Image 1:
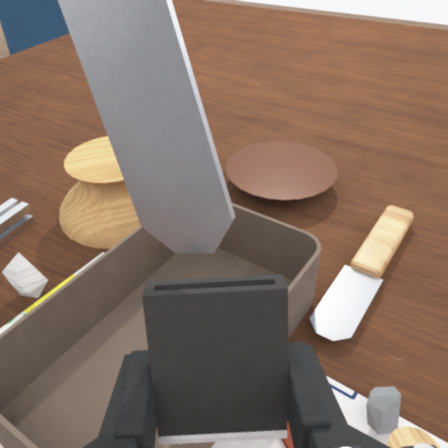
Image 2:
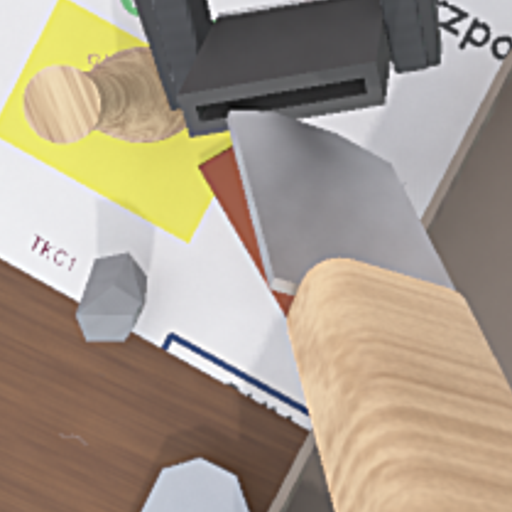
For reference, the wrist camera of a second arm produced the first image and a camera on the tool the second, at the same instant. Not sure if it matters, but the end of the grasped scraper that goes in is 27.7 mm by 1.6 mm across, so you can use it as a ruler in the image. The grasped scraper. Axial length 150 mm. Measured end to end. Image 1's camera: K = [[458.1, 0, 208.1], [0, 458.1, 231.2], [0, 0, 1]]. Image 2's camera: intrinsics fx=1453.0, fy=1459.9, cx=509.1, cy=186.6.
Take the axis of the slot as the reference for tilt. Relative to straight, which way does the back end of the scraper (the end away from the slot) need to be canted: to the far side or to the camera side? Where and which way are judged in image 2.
Far side
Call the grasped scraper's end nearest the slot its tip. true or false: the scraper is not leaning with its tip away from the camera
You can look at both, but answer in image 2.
false
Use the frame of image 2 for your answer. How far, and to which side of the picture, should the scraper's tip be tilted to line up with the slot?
12° to the right
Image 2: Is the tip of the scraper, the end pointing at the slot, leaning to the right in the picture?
No
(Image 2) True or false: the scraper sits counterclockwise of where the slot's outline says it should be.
False.
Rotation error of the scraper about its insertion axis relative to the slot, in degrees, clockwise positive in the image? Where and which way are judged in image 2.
+35
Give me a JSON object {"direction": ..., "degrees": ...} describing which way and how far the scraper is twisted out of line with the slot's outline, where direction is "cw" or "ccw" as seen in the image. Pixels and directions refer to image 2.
{"direction": "cw", "degrees": 35}
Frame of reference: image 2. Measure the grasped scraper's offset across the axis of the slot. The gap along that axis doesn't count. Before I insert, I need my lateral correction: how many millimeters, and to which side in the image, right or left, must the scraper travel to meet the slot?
5 mm, left
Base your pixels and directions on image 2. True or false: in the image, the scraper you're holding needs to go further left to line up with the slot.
True
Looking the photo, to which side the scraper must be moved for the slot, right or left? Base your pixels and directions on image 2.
Left
